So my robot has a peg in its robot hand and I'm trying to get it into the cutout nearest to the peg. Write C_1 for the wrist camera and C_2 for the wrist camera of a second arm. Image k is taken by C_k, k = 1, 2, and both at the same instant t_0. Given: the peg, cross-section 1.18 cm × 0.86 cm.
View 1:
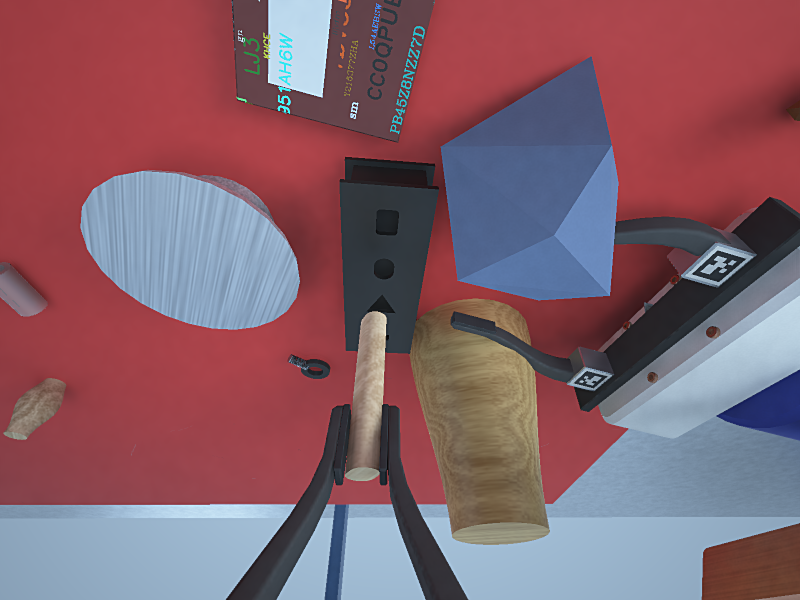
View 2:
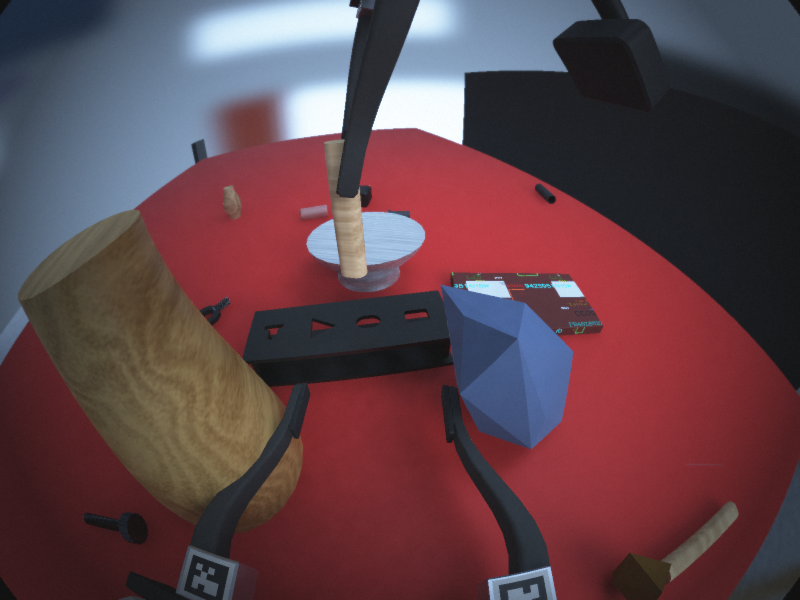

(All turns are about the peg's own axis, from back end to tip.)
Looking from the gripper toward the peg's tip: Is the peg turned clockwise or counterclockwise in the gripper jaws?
Clockwise
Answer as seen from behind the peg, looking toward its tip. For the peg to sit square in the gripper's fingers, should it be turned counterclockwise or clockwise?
Counterclockwise
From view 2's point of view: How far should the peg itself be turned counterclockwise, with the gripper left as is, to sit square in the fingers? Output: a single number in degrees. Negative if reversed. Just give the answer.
29
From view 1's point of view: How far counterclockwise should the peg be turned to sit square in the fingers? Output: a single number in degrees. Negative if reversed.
29
